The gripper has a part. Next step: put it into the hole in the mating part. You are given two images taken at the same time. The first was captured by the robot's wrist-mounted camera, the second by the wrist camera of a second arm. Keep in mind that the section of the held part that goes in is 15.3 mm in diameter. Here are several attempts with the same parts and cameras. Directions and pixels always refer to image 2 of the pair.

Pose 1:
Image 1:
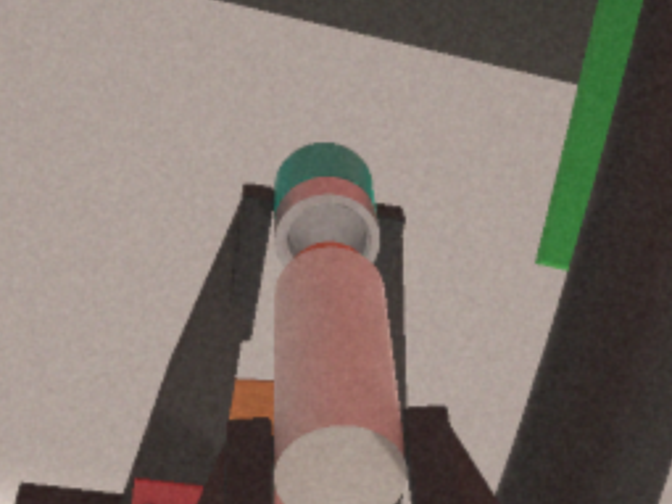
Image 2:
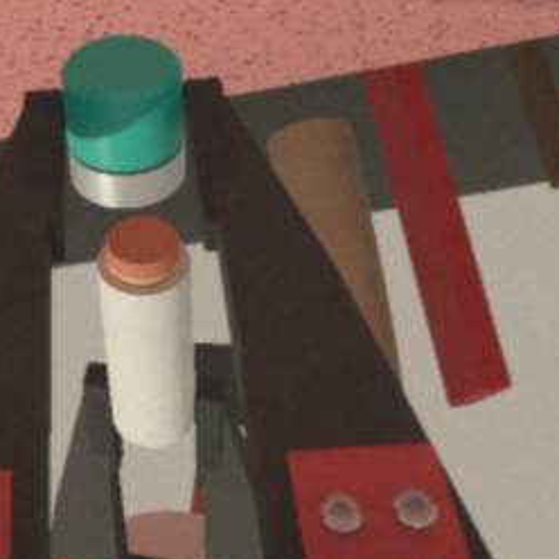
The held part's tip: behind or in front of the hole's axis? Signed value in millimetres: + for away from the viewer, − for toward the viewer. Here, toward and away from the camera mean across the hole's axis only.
6.3
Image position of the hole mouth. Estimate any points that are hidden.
x=128, y=170
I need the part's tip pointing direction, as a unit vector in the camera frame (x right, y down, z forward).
[-0.07, -0.81, -0.57]

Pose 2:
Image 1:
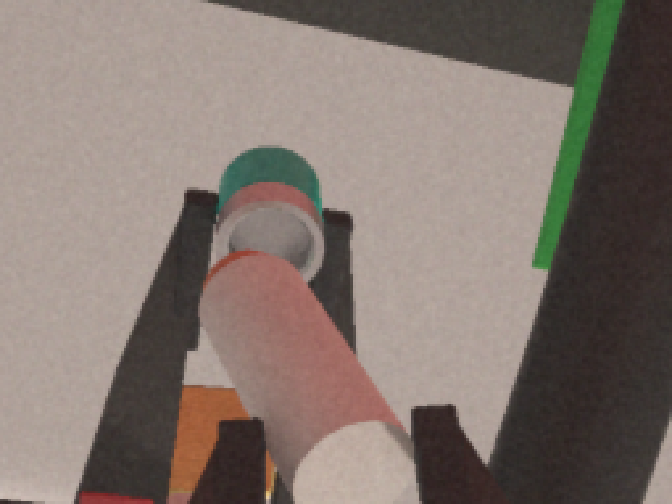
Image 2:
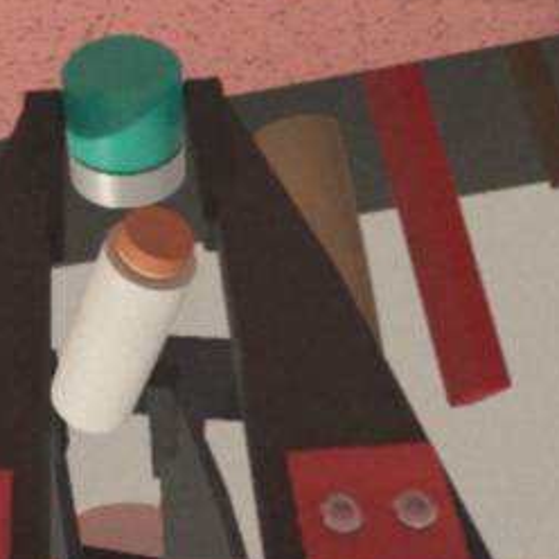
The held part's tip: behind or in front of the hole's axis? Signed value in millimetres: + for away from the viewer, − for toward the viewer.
2.5
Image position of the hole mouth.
x=128, y=170
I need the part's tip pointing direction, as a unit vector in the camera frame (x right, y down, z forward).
[0.25, -0.76, -0.60]

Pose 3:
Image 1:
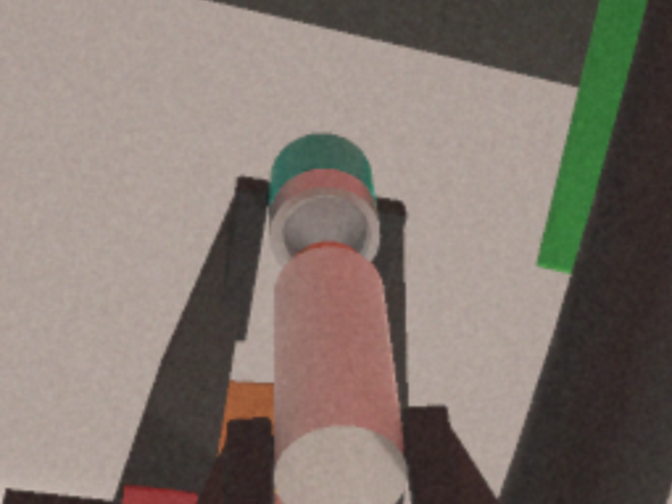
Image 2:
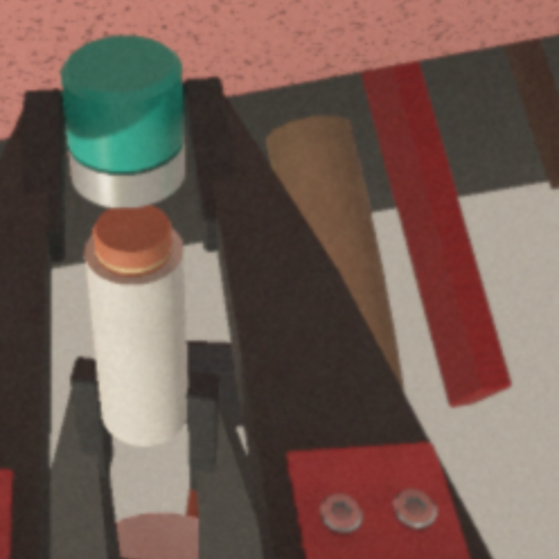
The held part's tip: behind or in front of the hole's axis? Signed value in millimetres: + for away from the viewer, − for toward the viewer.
0.0
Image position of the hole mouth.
x=128, y=170
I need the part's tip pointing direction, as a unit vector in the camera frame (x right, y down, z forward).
[-0.07, -0.82, -0.57]

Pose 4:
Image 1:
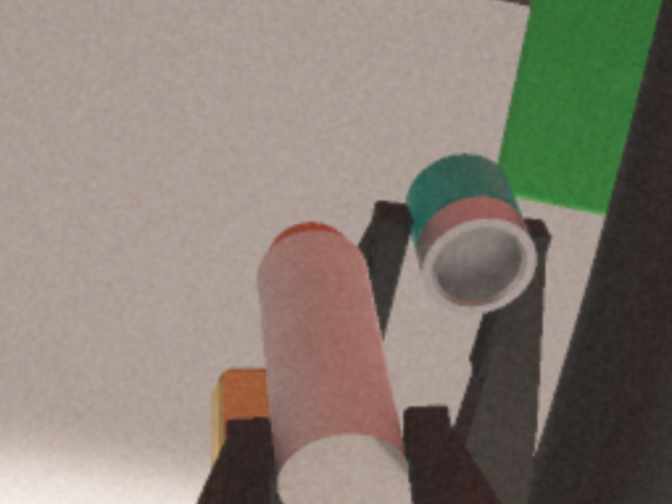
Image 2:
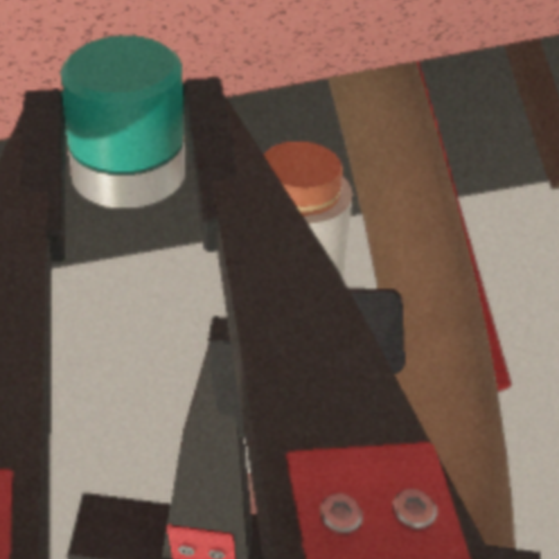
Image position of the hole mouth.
x=128, y=170
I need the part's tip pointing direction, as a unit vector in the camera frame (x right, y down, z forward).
[-0.05, -0.84, -0.55]

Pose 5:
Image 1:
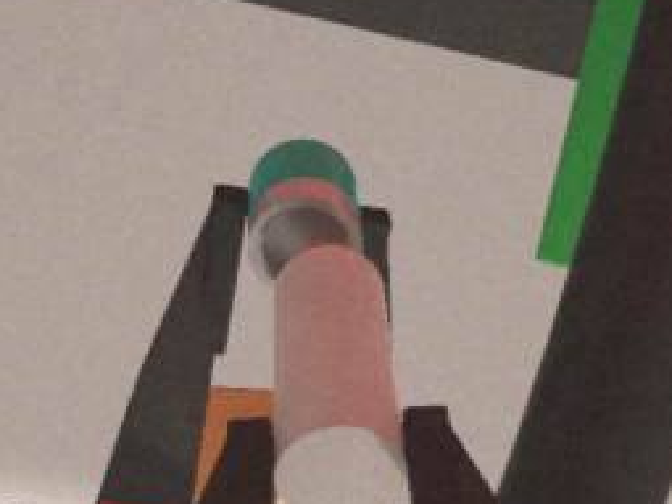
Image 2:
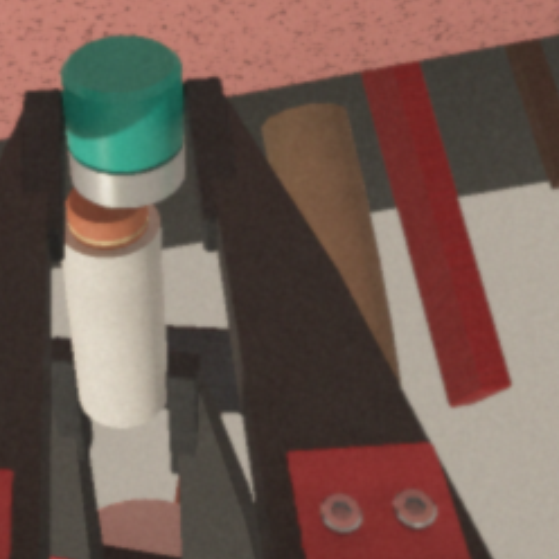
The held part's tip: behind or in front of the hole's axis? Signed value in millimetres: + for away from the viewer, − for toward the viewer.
-2.0
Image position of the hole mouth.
x=128, y=170
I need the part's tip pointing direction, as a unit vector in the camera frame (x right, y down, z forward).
[-0.07, -0.82, -0.57]
